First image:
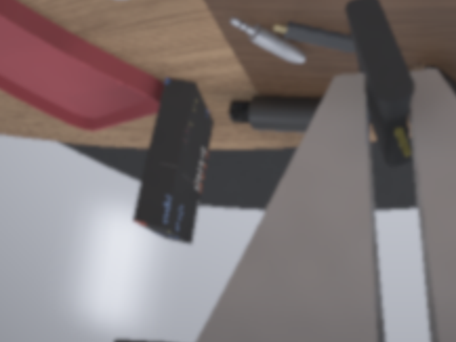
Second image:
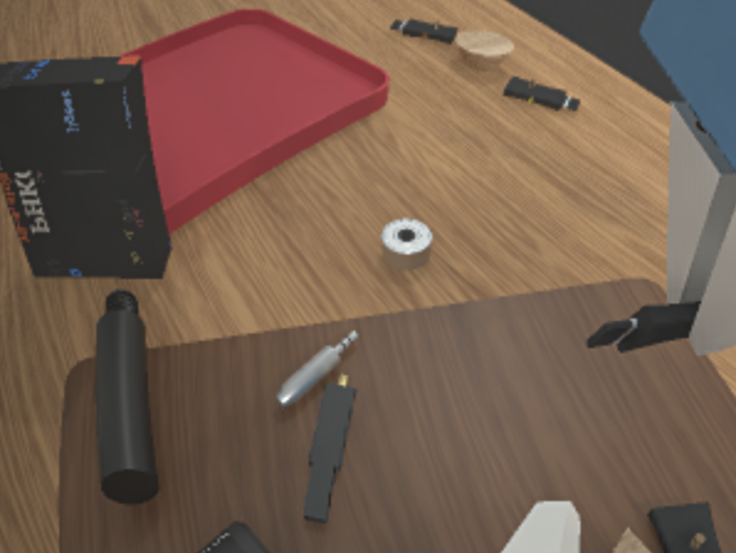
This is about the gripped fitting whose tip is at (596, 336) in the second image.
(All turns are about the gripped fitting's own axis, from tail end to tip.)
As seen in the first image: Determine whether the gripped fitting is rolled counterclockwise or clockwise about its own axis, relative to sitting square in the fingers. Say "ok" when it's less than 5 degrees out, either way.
counterclockwise
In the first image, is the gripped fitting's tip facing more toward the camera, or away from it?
away
